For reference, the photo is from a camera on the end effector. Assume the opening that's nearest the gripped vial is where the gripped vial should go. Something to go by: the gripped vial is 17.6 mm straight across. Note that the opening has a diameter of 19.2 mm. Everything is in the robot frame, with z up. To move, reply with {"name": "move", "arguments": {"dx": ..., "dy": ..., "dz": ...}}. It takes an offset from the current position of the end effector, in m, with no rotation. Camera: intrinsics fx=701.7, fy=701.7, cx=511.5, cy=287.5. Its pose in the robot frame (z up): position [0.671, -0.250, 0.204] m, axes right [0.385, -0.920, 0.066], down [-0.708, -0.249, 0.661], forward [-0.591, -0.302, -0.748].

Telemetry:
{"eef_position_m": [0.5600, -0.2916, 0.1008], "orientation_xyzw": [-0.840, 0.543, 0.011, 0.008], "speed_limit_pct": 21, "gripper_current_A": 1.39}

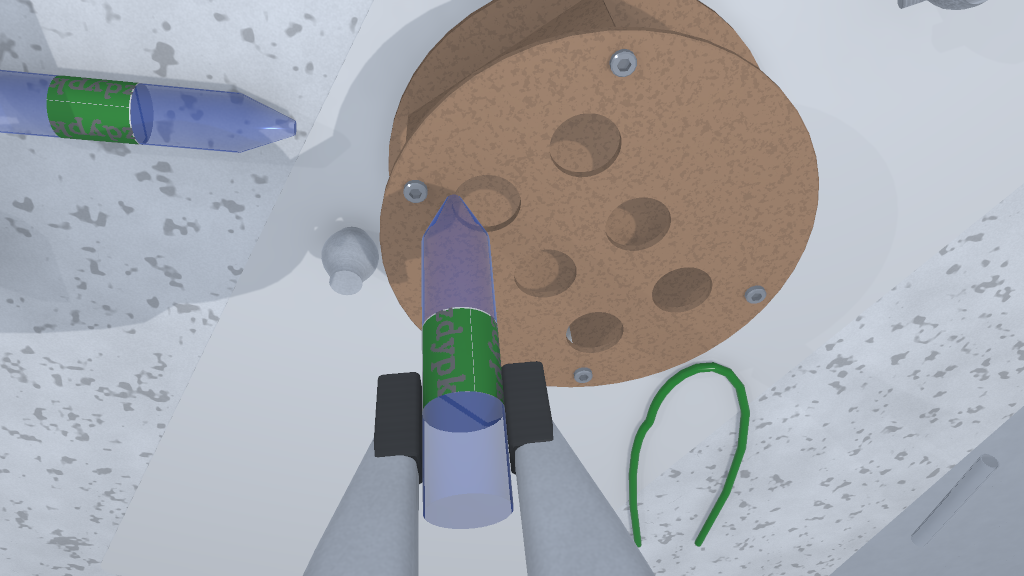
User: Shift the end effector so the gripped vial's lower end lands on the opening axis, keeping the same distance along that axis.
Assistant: {"name": "move", "arguments": {"dx": 0.0003, "dy": -0.0096, "dz": 0.0000}}
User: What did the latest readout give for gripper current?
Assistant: 1.39 A
